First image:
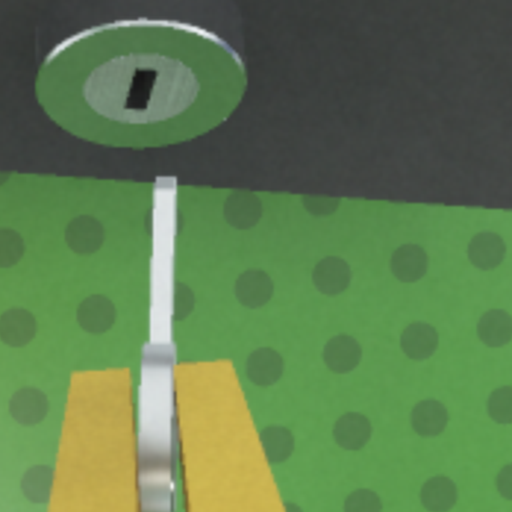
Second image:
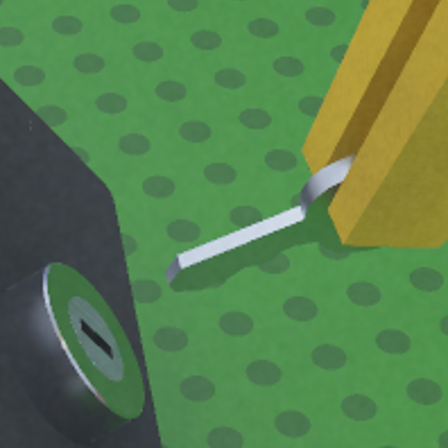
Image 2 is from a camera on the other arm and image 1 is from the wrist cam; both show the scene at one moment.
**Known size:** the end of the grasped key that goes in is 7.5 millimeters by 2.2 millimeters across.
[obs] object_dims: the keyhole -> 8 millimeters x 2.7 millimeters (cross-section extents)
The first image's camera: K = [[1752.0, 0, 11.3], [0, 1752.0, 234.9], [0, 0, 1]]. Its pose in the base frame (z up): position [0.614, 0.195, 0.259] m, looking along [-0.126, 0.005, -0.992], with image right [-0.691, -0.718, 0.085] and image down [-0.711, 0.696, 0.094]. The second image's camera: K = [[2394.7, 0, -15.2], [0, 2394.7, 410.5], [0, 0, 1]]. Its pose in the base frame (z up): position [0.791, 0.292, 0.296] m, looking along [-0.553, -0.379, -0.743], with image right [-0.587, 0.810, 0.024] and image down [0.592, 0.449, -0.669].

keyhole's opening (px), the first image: [140, 89]
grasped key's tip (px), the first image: [166, 180]
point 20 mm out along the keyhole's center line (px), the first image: [145, 232]
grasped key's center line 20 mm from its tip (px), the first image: [161, 345]
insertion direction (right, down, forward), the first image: [0.01, -0.85, 0.53]
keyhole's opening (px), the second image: [96, 339]
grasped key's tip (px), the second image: [169, 281]
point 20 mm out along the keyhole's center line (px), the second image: [216, 271]
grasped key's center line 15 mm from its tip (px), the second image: [269, 241]
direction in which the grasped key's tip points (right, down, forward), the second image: [-0.89, 0.35, 0.31]
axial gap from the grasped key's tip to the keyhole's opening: 13.0 mm
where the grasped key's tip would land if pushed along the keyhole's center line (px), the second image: [92, 324]
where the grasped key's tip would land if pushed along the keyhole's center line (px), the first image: [162, 89]
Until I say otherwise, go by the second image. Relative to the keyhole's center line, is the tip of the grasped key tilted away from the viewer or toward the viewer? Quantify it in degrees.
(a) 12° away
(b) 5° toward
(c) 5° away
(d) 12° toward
b
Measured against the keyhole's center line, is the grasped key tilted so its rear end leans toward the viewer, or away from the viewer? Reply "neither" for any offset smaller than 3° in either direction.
away
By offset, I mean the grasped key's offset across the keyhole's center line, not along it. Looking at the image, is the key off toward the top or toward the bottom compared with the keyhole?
It's off toward the top of the image.
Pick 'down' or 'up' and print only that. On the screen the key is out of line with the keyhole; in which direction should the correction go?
down
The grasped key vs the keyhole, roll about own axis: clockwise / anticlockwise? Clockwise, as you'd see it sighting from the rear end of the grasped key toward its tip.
anticlockwise
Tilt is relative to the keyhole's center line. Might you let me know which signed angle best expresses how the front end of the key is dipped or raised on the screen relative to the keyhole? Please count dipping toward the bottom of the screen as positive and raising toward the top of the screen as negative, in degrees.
-7°
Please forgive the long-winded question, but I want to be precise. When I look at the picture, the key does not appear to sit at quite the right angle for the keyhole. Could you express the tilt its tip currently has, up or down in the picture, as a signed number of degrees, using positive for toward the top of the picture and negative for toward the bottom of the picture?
+7°
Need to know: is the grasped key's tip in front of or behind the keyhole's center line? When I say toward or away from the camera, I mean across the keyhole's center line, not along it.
behind
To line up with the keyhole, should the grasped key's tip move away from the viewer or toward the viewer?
toward
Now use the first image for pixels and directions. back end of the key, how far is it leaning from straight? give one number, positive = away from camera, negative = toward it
+8°
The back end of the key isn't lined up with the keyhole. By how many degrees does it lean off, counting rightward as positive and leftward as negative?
-3°
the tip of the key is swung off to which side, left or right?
right
